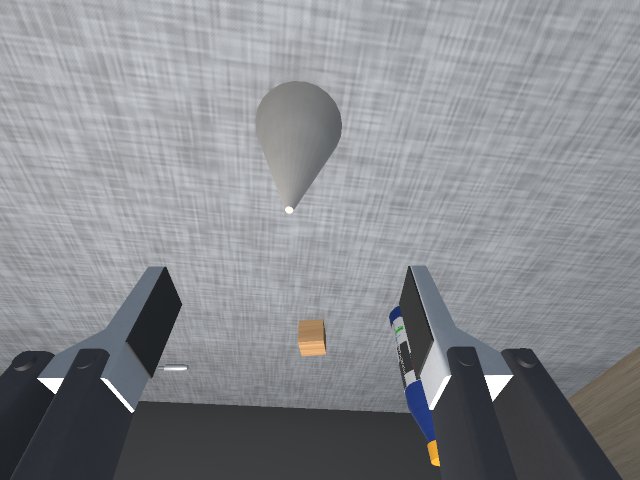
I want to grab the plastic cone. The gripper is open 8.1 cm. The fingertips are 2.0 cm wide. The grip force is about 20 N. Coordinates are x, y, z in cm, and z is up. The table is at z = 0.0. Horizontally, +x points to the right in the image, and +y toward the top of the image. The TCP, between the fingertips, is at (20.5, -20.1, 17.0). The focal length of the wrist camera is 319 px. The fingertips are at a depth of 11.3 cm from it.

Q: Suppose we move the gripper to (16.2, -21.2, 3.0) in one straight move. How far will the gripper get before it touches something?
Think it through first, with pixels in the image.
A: Path of the gripper's tip: (289, 285) to (242, 149)
Height above the table: 17.0 cm to 3.0 cm
After 10.6 cm, a finger hits the plastic cone at (316, 168).
Answer: About 10.6 cm
